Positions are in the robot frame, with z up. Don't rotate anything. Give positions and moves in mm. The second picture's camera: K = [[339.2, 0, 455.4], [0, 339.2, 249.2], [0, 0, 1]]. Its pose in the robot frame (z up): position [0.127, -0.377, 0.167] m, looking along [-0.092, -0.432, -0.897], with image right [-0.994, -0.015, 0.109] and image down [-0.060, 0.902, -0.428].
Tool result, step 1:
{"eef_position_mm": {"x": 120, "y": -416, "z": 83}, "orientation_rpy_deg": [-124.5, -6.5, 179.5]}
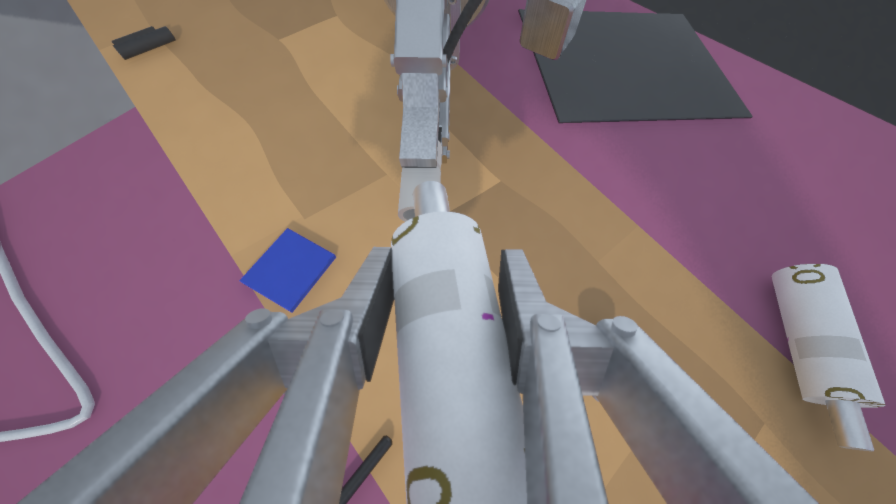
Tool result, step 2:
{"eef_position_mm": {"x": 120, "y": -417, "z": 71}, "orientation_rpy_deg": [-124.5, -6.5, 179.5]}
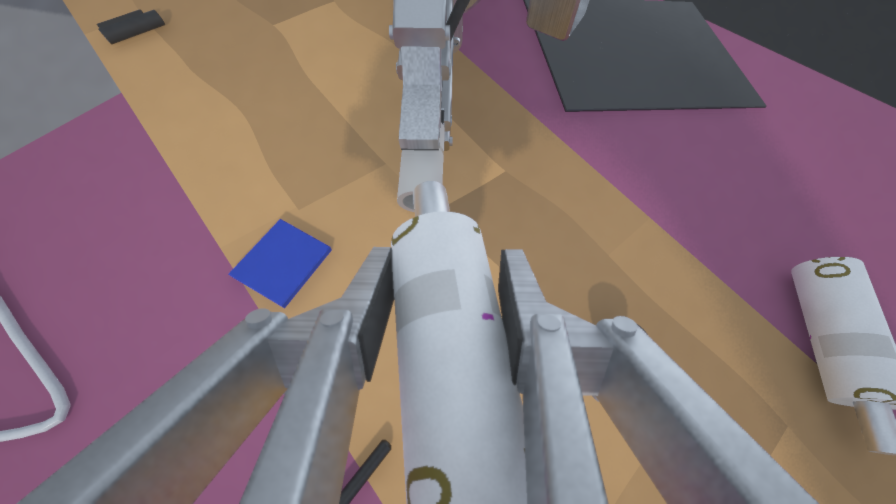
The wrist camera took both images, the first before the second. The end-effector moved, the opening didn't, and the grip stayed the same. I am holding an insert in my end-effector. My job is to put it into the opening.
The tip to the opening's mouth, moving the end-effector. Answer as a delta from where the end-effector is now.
{"x": 4, "y": -4, "z": -13}
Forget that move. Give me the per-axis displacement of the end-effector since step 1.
{"x": 0, "y": -1, "z": -12}
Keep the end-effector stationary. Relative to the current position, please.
{"x": 0, "y": 0, "z": 0}
